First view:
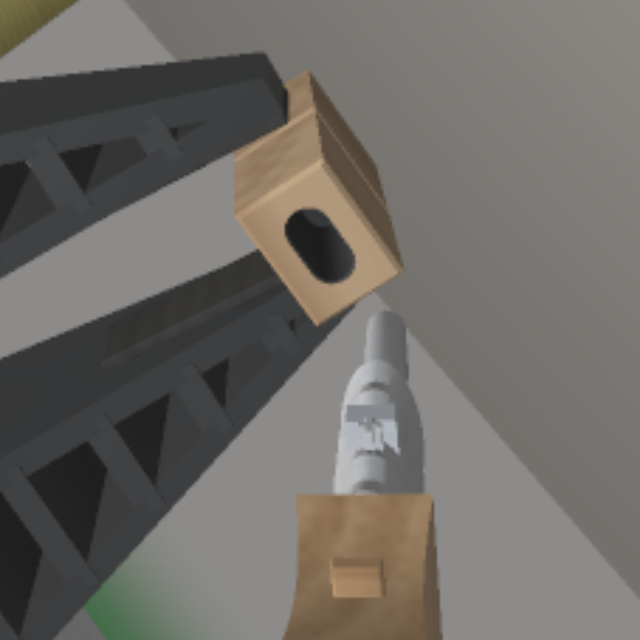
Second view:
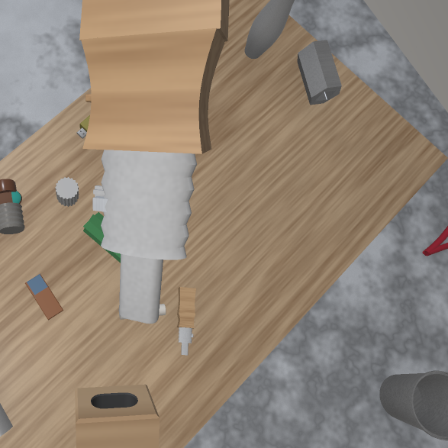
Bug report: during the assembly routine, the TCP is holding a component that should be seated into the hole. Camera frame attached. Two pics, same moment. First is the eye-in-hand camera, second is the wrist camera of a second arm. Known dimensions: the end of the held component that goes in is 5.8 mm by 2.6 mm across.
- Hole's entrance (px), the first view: [320, 246]
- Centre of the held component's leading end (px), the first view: [388, 345]
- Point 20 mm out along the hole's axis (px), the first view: [339, 385]
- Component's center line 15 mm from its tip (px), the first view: [379, 497]
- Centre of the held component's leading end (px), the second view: [138, 316]
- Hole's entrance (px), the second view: [114, 400]
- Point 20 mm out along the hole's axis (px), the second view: [115, 266]
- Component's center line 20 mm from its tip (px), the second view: [146, 174]
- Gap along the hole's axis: 12.0 mm
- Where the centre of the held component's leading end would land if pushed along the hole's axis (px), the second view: [136, 390]
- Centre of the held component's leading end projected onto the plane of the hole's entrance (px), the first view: [371, 267]

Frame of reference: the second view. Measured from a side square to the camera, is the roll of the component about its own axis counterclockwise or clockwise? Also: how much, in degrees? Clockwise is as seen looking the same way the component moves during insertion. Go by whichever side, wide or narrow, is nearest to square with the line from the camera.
17° clockwise

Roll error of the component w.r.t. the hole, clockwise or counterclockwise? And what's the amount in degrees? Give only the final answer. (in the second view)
29° clockwise

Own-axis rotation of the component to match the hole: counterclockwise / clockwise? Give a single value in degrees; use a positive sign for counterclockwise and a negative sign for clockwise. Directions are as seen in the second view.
29

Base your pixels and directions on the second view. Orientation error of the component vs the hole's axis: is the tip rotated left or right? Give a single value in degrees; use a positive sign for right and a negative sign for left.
-1

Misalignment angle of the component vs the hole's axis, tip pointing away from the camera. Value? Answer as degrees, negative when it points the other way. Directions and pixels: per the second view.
9

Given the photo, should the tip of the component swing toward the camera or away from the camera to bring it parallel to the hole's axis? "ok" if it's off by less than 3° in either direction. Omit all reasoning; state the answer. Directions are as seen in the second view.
Toward

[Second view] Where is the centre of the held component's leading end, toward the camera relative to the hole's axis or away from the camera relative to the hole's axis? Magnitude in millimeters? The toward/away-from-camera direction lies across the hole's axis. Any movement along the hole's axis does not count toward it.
2.8 mm away

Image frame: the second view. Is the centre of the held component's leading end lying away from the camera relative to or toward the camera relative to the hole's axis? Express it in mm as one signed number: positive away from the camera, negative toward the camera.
2.8
